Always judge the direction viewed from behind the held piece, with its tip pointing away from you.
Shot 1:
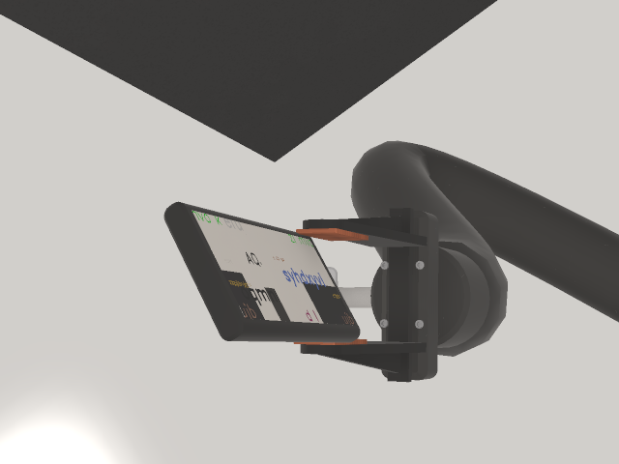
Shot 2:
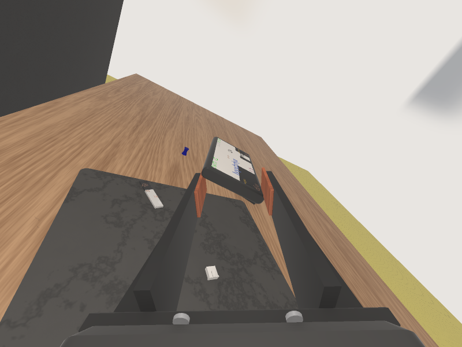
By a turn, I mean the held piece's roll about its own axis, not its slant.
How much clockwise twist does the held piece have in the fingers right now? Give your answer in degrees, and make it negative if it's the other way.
+31

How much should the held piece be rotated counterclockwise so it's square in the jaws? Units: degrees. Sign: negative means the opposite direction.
+31

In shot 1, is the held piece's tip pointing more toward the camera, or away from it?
Toward
